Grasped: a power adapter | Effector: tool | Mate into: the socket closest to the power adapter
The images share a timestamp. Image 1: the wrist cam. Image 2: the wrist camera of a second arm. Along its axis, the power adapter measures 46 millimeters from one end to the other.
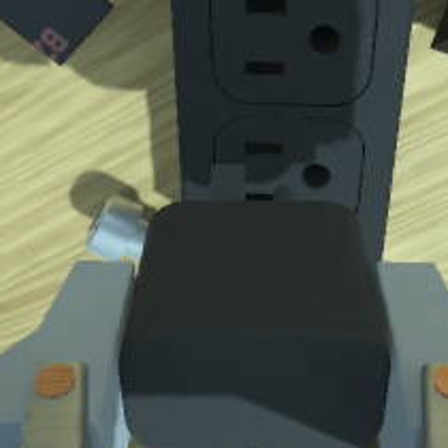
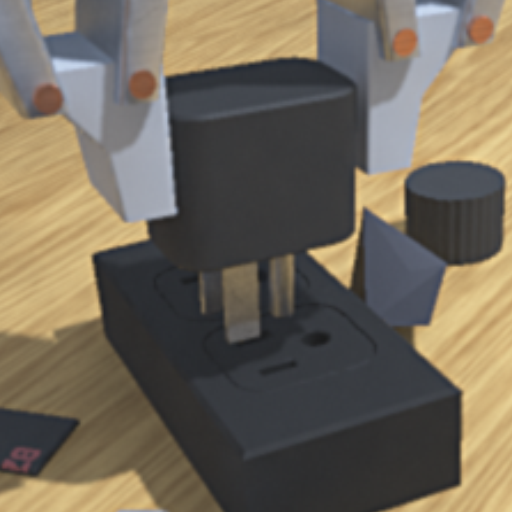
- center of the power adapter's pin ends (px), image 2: (254, 319)

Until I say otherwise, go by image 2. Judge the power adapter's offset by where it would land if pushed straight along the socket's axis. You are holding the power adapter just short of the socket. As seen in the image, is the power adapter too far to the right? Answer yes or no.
No

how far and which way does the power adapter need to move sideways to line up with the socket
6.3 mm right
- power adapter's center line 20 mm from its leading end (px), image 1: (254, 264)
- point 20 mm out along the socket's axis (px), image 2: (282, 255)
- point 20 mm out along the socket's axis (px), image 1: (286, 240)
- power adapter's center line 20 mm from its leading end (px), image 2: (250, 224)
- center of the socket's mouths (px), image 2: (288, 345)

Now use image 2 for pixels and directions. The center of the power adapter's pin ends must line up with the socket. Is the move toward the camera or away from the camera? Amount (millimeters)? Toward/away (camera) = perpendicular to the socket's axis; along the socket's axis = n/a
away, 1.6 mm

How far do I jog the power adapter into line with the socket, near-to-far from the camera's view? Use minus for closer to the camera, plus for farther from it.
+1.6 mm
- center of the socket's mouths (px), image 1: (287, 175)
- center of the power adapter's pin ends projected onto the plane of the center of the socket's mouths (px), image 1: (256, 171)
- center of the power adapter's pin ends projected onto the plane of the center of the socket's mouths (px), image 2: (257, 351)
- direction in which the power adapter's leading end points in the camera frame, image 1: [0.00, -0.46, 0.89]
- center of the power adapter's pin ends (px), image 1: (255, 193)

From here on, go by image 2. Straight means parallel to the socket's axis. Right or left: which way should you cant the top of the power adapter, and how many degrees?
Left, 2 degrees

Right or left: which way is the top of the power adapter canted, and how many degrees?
Right, 2 degrees
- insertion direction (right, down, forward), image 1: [0.05, -0.47, 0.88]
